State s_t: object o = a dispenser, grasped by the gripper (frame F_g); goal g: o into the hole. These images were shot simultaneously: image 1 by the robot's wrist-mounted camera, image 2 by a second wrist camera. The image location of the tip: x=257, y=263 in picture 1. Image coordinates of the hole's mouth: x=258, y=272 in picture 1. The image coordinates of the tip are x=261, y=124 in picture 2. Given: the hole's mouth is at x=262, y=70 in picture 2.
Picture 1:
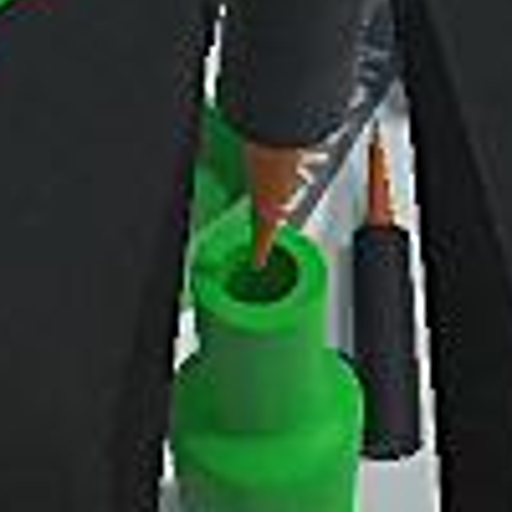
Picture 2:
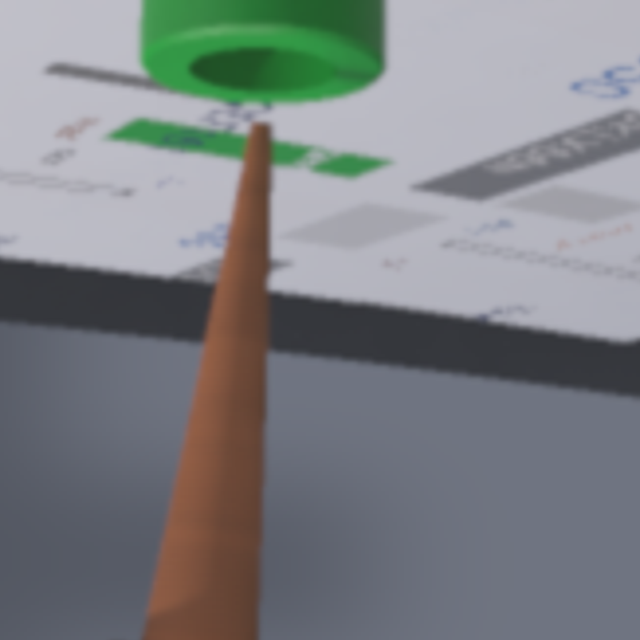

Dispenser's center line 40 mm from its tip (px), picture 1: x=286, y=73
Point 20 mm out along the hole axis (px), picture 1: x=254, y=187
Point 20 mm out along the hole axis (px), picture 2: x=256, y=365
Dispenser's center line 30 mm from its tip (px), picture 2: x=208, y=577
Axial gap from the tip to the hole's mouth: 4.1 mm
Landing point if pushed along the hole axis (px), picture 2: x=262, y=66
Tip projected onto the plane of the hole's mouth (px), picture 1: x=258, y=279
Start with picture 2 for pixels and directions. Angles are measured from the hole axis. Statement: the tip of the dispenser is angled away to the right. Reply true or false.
true
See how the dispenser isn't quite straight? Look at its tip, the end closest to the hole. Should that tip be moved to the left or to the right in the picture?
Left
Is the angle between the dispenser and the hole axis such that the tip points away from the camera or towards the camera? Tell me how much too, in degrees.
Away, 2 degrees
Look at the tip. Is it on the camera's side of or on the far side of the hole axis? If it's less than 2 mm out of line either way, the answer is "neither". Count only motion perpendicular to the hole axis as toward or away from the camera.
neither
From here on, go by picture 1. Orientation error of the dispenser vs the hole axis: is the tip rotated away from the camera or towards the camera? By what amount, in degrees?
Away, 2 degrees
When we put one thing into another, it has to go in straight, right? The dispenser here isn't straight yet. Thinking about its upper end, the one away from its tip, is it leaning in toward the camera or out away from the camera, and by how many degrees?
In toward the camera, 2 degrees.
